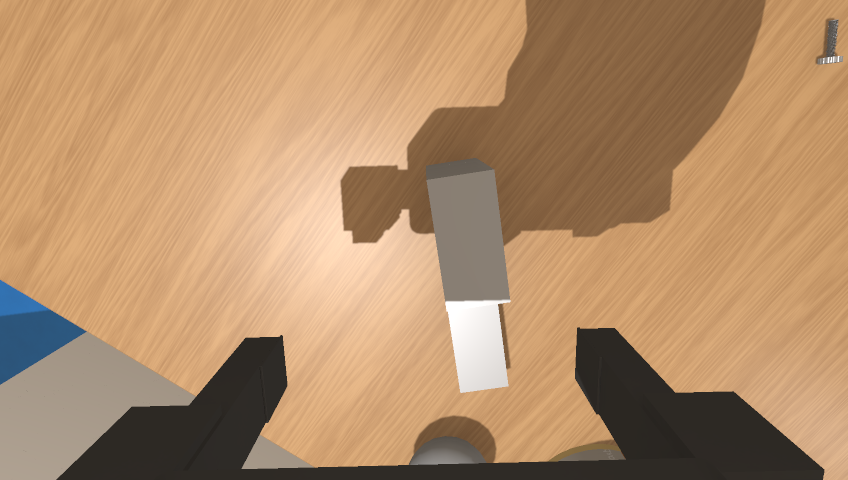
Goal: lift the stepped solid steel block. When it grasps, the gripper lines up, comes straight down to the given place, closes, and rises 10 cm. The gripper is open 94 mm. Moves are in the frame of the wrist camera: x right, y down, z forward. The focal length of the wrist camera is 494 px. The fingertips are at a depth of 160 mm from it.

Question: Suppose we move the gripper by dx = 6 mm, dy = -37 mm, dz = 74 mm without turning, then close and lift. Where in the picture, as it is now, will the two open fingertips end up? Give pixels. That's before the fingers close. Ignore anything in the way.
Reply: (341, 244) and (539, 239)

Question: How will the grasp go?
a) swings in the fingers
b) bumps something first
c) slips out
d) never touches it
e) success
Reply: e
